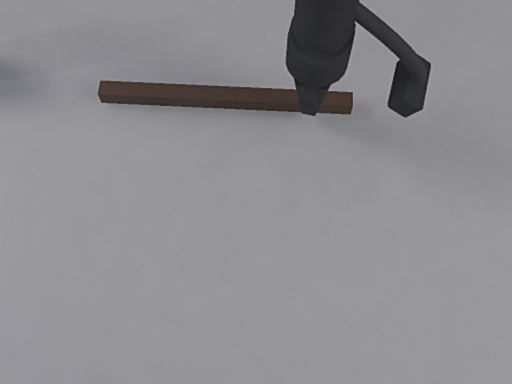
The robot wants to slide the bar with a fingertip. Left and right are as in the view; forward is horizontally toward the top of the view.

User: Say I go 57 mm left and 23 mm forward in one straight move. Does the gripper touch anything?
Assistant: Yes.
